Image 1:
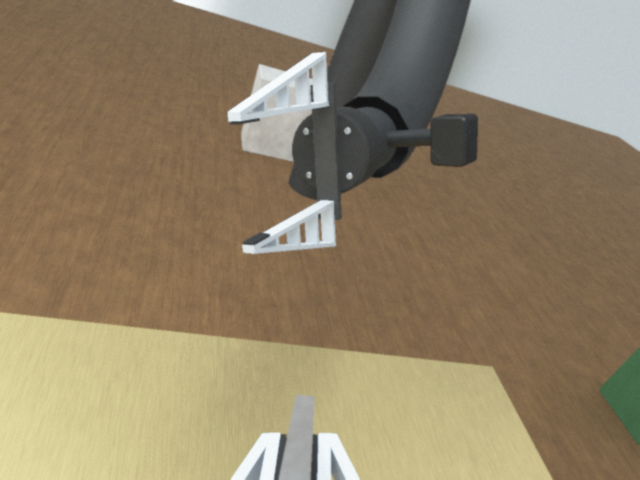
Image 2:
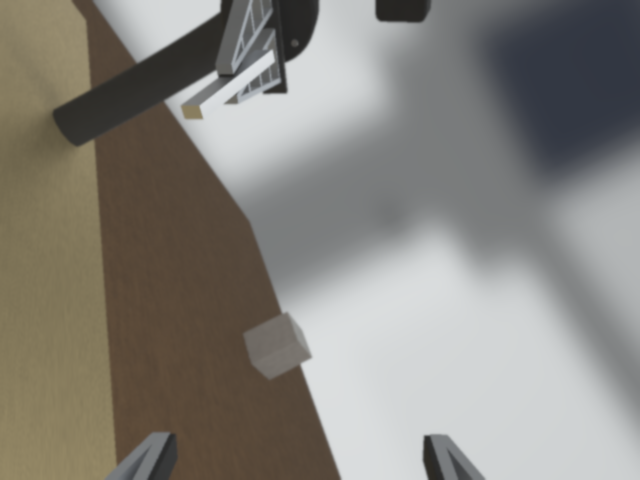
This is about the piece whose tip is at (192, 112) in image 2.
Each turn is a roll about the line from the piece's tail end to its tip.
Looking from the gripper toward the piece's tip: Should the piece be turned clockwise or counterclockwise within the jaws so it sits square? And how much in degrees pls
Counterclockwise, 5°
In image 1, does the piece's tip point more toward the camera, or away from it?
Away
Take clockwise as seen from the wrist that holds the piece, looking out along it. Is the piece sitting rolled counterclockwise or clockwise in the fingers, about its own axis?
Clockwise
